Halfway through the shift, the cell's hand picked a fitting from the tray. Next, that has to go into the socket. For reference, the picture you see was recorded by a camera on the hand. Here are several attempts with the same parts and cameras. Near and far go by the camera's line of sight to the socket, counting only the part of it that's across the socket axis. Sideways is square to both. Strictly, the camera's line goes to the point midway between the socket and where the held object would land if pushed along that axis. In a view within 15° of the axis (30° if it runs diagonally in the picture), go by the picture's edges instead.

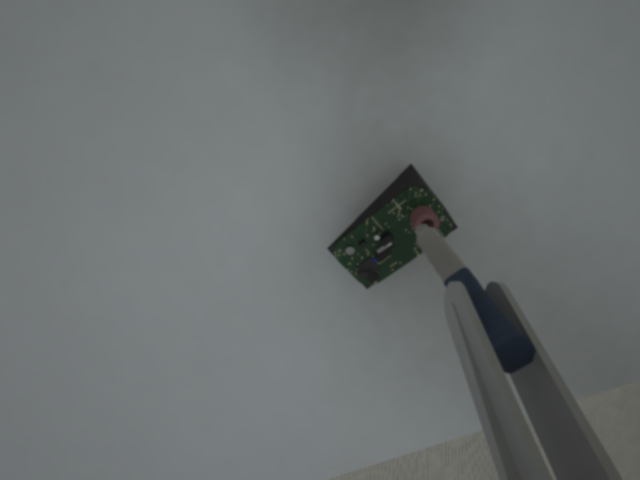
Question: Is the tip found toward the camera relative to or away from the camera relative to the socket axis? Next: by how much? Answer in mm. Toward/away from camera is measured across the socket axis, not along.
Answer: Toward, 6 mm
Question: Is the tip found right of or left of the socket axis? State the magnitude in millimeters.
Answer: Left, 4 mm
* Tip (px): (422, 230)
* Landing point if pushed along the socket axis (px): (416, 220)

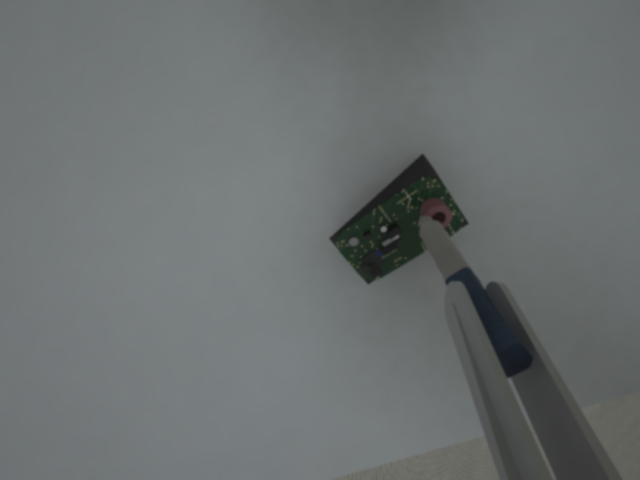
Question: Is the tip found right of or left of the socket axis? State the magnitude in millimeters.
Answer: Left, 6 mm
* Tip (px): (425, 221)
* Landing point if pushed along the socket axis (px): (424, 220)

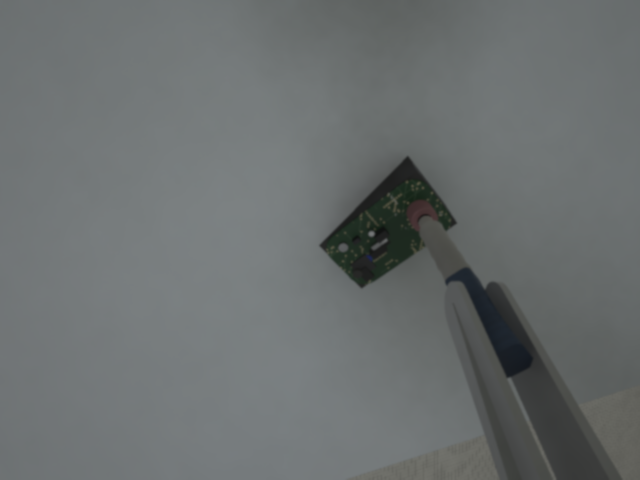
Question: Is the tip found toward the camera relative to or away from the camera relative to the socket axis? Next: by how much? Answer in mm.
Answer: 0 mm
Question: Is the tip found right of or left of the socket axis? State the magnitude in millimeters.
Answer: 0 mm
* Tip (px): (425, 221)
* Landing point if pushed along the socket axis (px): (424, 220)

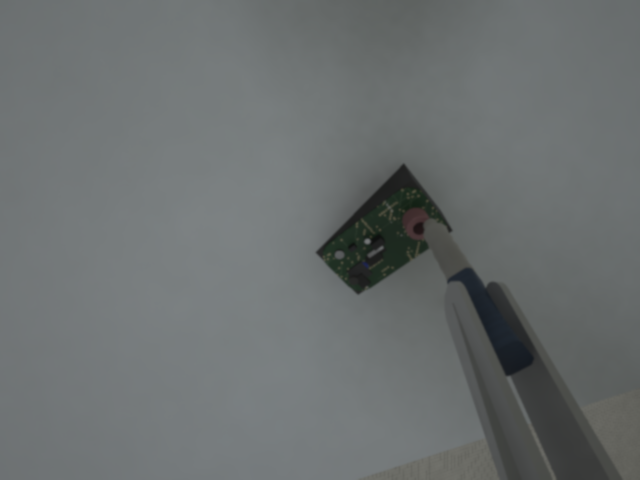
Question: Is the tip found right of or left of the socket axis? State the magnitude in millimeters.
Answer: Right, 5 mm
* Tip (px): (430, 224)
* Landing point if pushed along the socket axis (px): (429, 224)
